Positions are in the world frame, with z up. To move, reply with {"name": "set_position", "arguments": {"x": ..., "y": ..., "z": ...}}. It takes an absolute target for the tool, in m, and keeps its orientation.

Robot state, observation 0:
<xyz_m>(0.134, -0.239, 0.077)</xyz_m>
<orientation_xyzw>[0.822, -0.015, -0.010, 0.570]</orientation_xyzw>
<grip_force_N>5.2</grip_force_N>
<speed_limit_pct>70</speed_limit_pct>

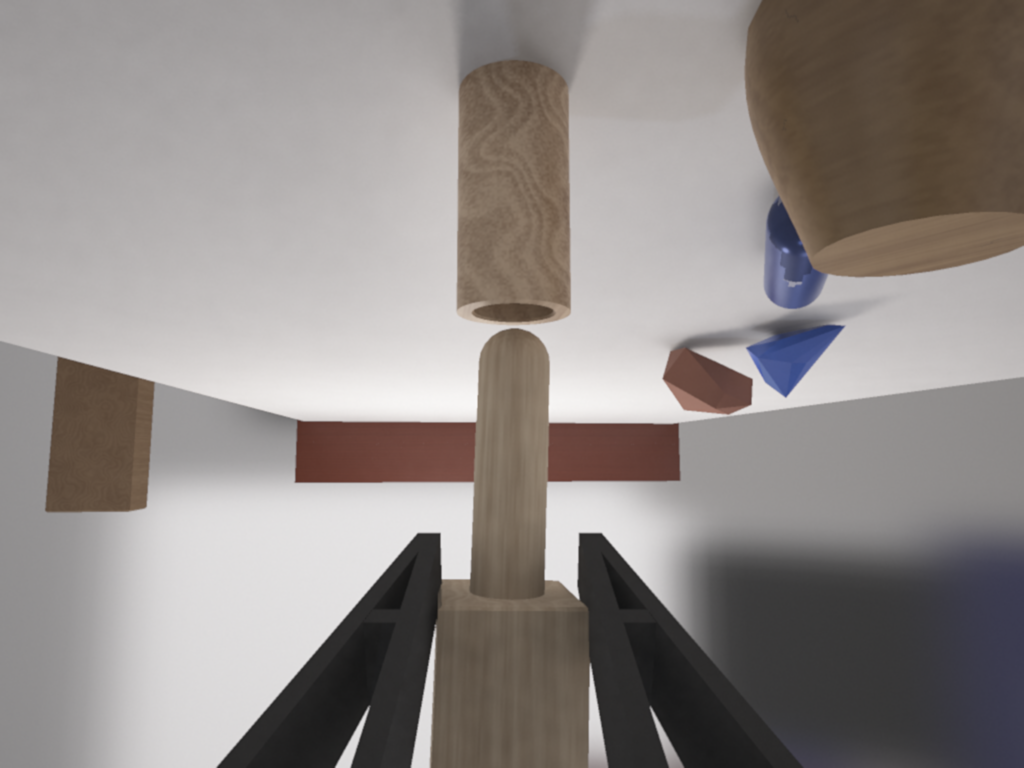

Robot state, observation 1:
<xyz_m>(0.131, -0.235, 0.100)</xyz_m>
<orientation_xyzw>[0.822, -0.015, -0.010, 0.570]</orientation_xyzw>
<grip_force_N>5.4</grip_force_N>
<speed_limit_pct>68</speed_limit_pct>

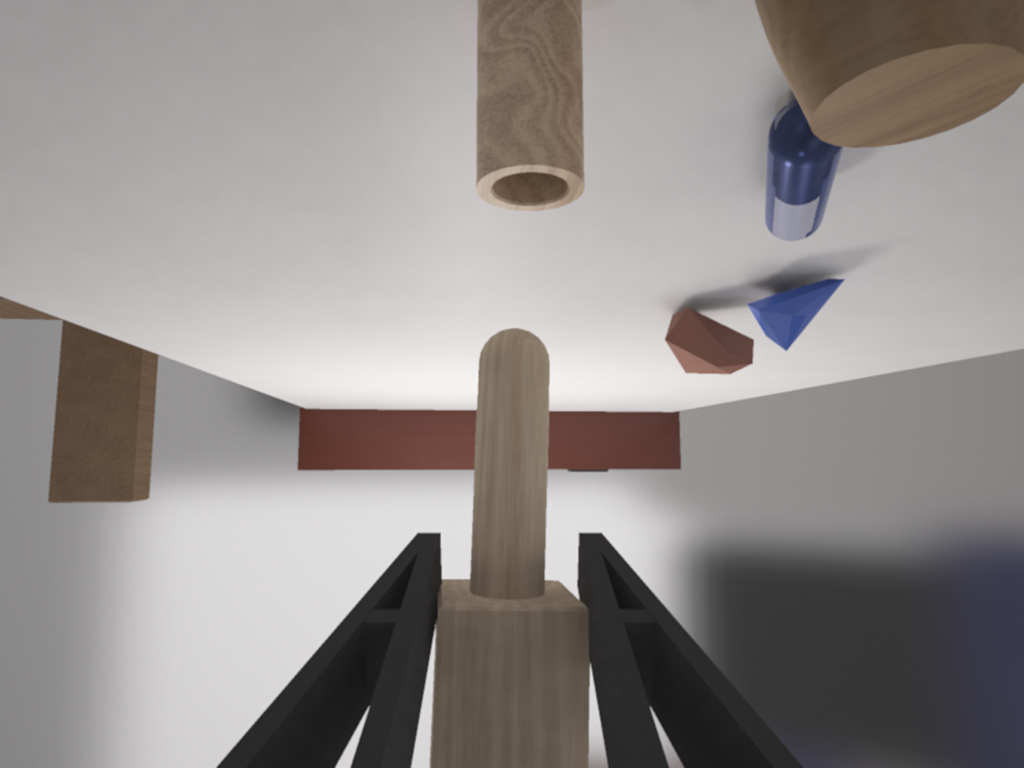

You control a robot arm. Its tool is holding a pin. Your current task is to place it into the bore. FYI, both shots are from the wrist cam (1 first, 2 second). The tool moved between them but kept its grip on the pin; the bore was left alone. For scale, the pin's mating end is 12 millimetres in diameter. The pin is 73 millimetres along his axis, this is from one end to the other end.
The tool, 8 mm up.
{"name": "set_position", "arguments": {"x": 0.131, "y": -0.235, "z": 0.108}}
